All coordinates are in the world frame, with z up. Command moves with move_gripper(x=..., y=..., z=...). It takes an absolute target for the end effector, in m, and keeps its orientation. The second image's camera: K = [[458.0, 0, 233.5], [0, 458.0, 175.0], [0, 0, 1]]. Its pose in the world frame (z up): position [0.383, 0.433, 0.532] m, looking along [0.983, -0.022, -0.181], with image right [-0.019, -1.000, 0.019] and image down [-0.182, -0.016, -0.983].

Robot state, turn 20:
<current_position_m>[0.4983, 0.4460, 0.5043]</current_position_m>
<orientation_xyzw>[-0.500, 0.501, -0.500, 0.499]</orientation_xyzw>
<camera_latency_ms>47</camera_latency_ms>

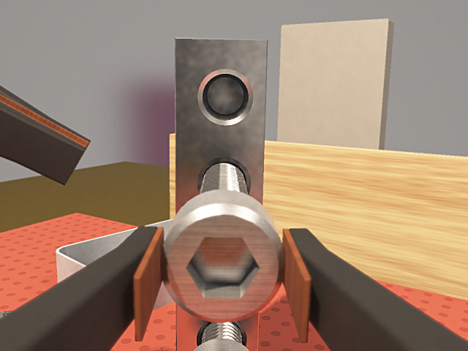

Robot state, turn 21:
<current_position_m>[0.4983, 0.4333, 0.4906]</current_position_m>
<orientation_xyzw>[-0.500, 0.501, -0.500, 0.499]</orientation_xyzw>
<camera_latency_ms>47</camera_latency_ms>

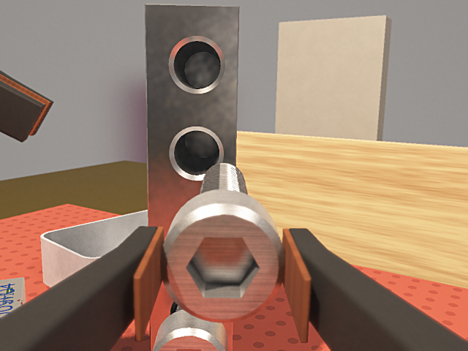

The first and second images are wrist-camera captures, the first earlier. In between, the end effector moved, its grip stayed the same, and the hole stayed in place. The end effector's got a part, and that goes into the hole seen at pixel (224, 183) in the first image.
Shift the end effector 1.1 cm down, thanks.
move_gripper(x=0.4983, y=0.4333, z=0.4796)
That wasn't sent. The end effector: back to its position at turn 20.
move_gripper(x=0.4983, y=0.4460, z=0.5043)
